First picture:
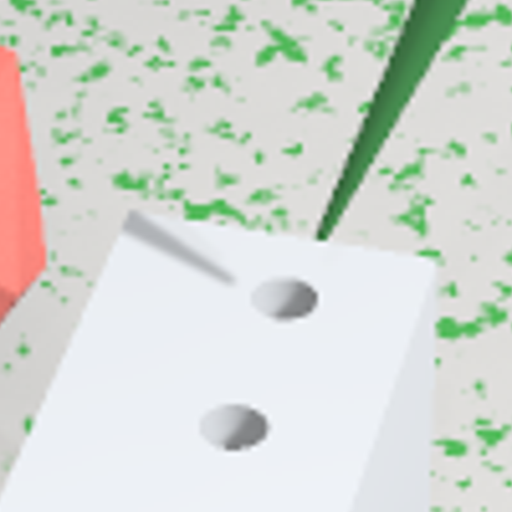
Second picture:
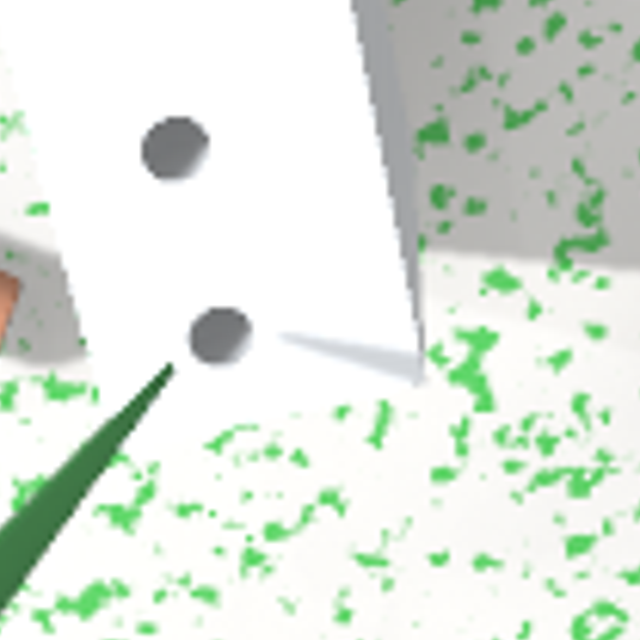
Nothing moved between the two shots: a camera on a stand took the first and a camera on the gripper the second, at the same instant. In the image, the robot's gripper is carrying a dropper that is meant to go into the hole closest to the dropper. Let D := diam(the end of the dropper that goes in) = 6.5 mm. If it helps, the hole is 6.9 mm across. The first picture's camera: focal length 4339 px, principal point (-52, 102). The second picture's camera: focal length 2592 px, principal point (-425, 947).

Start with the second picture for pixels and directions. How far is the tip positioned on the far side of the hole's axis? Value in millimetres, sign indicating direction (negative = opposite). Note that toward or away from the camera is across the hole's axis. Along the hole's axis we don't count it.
-1

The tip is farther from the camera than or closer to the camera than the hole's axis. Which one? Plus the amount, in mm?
Closer, 1 mm

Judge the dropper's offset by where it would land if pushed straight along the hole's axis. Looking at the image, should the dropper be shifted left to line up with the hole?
No

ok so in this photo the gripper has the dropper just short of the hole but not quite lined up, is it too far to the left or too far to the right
too far to the left

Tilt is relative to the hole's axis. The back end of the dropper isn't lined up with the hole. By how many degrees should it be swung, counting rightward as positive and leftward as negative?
+19°

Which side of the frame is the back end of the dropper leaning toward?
Left

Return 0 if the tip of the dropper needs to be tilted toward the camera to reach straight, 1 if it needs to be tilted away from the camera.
1
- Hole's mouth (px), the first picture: (284, 298)
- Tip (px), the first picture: (321, 236)
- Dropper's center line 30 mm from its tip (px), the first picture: (428, 23)
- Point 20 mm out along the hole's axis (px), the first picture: (286, 140)
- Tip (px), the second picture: (169, 369)
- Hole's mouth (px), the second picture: (221, 337)
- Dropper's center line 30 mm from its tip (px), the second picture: (46, 513)
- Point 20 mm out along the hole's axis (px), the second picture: (213, 421)
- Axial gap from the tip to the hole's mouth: 11 mm
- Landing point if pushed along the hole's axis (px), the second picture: (174, 326)
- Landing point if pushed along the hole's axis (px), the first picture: (320, 320)
